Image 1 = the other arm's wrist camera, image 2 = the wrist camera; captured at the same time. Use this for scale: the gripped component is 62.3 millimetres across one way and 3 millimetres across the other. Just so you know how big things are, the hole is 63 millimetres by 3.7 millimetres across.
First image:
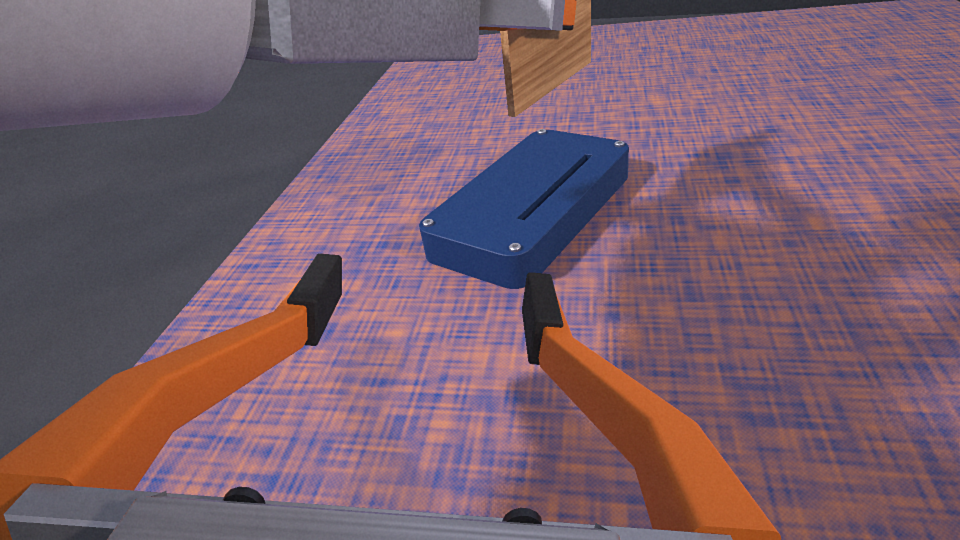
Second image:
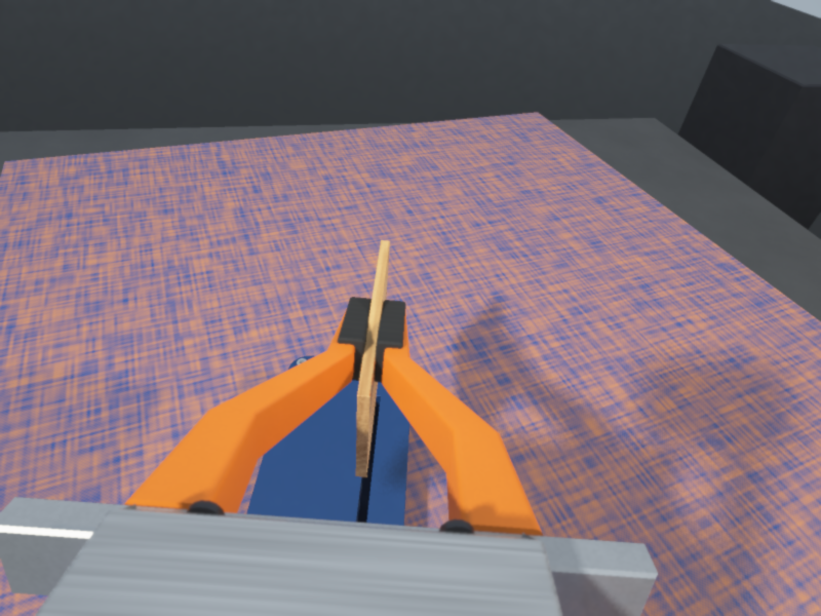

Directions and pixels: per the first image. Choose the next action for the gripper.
It's lined up and straight, so slide it straight in.
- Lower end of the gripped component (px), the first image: (553, 87)
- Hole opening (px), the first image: (557, 184)
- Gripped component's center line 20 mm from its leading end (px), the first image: (550, 35)
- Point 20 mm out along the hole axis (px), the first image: (555, 142)
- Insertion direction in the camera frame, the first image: [0.12, 0.80, 0.59]
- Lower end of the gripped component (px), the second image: (372, 388)
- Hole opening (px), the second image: (368, 462)
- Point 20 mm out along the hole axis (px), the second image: (369, 431)
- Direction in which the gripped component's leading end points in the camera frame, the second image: [-0.09, 0.74, 0.67]
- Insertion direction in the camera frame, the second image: [-0.09, 0.74, 0.67]
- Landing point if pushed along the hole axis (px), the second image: (368, 461)
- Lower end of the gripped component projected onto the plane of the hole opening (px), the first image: (557, 184)
